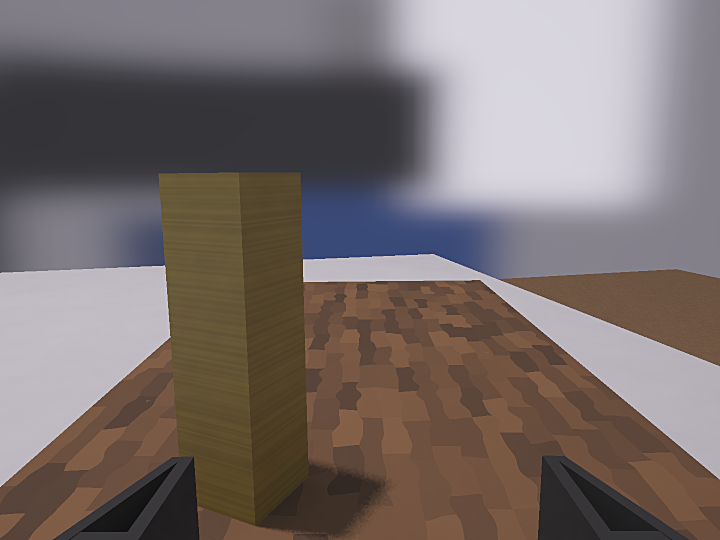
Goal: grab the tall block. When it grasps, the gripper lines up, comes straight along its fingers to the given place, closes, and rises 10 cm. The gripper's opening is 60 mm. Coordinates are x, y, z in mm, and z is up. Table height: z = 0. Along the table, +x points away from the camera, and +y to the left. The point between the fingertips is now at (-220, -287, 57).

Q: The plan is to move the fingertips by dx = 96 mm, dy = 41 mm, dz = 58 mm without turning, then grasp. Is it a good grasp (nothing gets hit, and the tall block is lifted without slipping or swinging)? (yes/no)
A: yes

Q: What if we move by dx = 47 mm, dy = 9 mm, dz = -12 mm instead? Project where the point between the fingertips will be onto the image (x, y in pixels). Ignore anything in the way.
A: (333, 436)

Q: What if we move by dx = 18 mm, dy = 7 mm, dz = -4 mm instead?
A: (330, 469)
